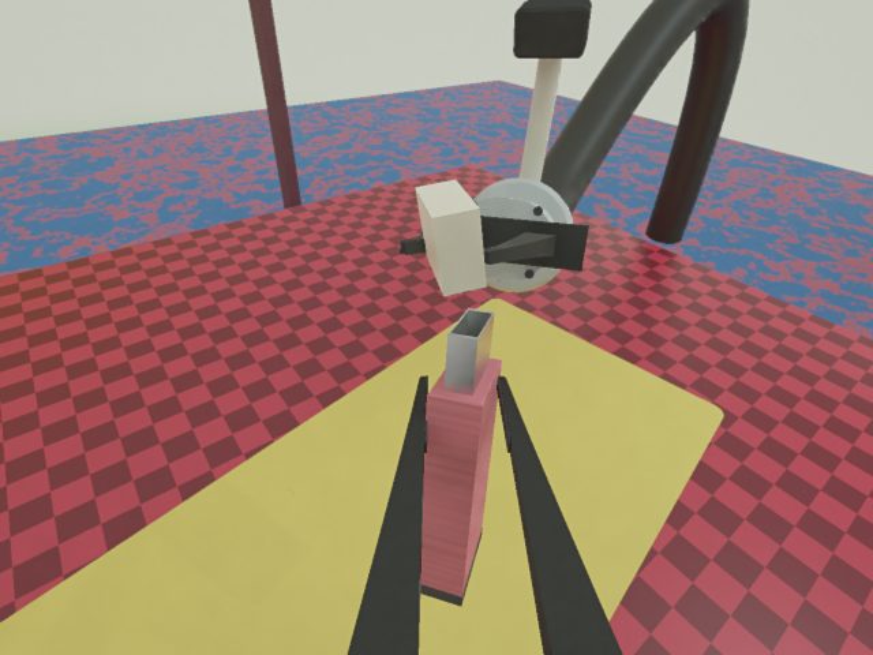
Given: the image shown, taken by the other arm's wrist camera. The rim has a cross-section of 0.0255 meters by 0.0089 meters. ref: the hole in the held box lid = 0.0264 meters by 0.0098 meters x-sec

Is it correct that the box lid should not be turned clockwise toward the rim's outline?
No

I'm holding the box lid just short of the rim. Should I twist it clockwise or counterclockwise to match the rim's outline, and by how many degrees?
Clockwise, 27.6 degrees.

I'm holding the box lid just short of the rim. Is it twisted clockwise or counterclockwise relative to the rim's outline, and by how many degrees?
Counterclockwise, 27.6 degrees.

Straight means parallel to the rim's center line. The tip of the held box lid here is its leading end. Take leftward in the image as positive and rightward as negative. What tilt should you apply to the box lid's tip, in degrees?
10.2°

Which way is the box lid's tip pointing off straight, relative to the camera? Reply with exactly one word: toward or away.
away

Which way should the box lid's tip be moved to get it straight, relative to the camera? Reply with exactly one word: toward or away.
toward

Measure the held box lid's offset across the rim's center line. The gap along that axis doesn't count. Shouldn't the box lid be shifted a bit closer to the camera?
Yes

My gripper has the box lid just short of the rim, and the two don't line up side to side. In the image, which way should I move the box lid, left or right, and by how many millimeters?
Right, 7 mm

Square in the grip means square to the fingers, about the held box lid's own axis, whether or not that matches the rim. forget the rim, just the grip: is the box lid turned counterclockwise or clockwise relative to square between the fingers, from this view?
counterclockwise

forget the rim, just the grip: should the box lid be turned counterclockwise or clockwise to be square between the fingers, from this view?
clockwise
